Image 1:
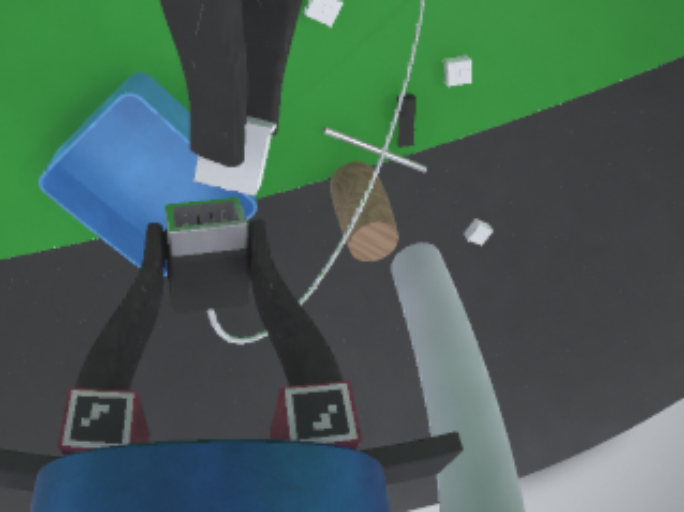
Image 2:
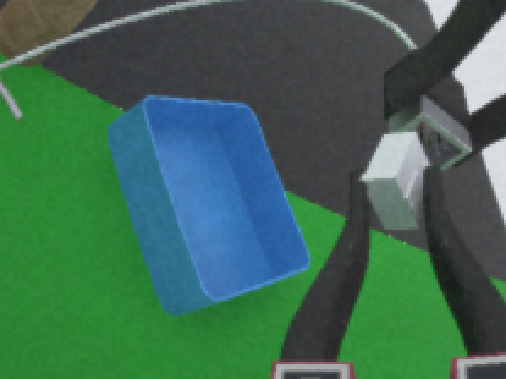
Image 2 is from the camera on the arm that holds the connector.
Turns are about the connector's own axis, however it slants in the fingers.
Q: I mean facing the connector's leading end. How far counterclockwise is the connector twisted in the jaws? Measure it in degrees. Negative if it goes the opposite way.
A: -18.5

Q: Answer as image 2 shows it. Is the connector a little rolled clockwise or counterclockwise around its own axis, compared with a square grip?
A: Counterclockwise
